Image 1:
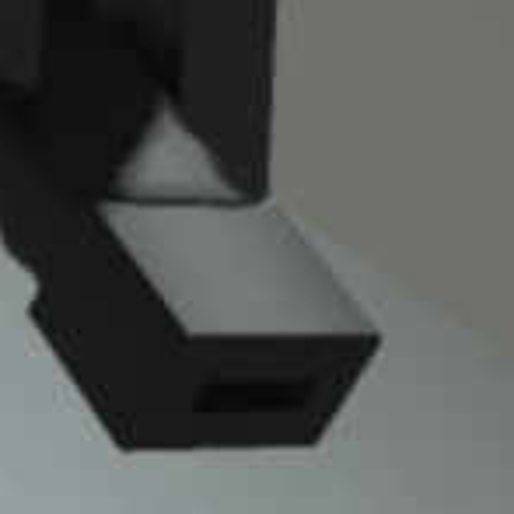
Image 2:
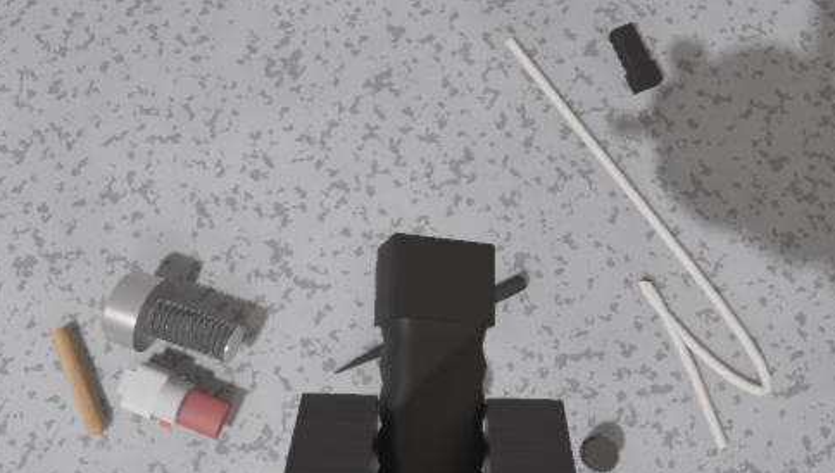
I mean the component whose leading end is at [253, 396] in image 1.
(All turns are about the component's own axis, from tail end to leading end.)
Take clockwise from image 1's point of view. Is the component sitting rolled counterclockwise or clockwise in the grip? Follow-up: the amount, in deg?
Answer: 19 degrees counterclockwise
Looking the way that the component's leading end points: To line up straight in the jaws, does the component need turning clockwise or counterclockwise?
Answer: Counterclockwise
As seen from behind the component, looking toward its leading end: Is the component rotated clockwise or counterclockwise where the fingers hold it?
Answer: Clockwise
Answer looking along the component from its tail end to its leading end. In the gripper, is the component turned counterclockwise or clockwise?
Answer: Clockwise
